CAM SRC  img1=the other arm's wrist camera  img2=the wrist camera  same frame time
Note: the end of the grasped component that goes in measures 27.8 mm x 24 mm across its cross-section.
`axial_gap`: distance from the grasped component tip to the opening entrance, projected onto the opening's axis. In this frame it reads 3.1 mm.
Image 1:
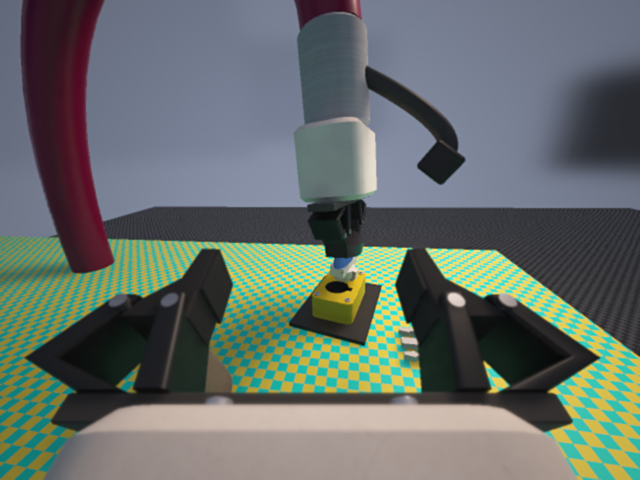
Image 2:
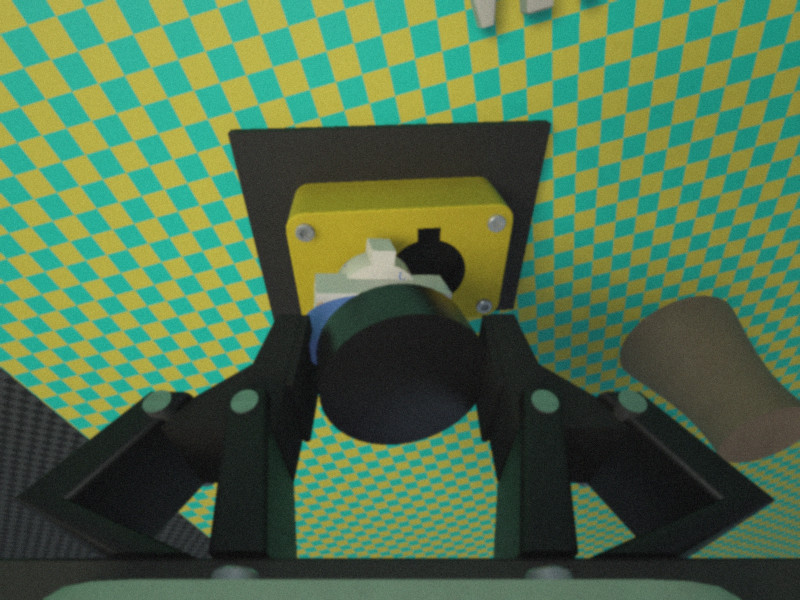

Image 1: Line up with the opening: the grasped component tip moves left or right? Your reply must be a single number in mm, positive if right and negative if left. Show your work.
Tip at [342, 276], opening at [336, 286]
Gap along the axis ≈ 3.1 mm
Pushed straight in, it lands at [342, 278]
Its miss has a component of 5.5 px right
Scale that way ≈ 0.93 px/mm
Offset = 5.5 / 0.93 = 5.9 mm
=> -5.9
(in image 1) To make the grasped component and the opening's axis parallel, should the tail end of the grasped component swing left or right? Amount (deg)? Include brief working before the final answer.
Tip at [342, 276]
20 mm back along its center line: [344, 261]
If it were straight, that would be at [342, 259]
The difference has a component of 1.5 px right
At about 0.94 px/mm, that's 1.5 / 0.94 = 1.6 mm
Its tail end leans asin(1.6 / 20) = 5° that way, so its tip points left
=> 5° left
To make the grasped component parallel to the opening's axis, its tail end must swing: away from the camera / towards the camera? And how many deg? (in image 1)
9° away
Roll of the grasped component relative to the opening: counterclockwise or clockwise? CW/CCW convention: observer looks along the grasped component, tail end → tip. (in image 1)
Clockwise
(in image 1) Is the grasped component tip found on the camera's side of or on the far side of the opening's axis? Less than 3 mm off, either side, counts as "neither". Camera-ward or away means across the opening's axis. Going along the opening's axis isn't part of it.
Far side
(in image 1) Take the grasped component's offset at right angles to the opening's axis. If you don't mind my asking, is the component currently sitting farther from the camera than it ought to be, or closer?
farther
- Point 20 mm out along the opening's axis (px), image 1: [336, 269]
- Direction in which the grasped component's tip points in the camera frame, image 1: [-0.03, 0.87, 0.49]
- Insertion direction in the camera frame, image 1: [0.03, 0.94, 0.35]
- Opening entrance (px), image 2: [427, 273]
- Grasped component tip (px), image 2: [371, 281]
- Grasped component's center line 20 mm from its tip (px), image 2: [382, 314]
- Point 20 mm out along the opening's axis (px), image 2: [438, 312]
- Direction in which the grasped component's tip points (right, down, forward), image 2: [-0.21, -0.48, 0.85]
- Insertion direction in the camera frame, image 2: [-0.10, -0.59, 0.80]
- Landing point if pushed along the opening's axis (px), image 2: [370, 275]
